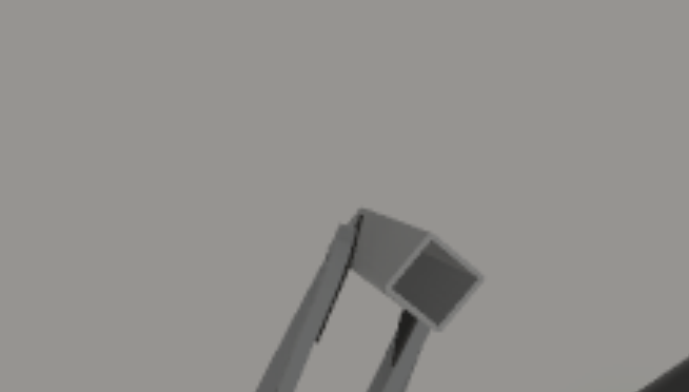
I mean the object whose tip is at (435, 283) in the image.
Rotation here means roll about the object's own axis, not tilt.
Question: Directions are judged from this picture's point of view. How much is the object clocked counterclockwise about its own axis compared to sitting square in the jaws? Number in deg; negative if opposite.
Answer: -20
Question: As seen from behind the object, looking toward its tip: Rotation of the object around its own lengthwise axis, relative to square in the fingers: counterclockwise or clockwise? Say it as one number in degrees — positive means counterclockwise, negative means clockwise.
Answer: 20
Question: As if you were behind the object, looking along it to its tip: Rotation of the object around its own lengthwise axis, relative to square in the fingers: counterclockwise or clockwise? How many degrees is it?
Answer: counterclockwise, 20°
